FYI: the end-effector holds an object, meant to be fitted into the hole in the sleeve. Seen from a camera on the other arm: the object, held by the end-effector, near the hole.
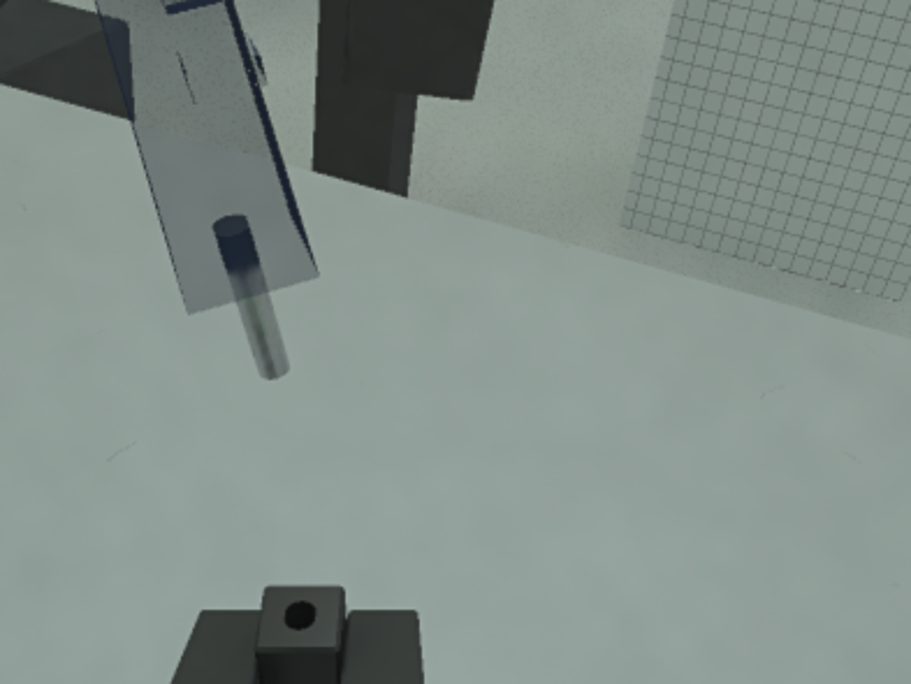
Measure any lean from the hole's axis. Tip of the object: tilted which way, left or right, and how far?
8.8° to the right
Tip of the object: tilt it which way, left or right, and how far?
8.8° to the left
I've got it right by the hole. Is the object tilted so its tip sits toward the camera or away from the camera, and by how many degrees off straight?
Tip toward the camera, 1.9°
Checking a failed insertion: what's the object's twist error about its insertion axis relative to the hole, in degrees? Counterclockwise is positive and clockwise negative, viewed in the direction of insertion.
16.7°
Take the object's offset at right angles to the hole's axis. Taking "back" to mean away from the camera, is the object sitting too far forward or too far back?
too far forward
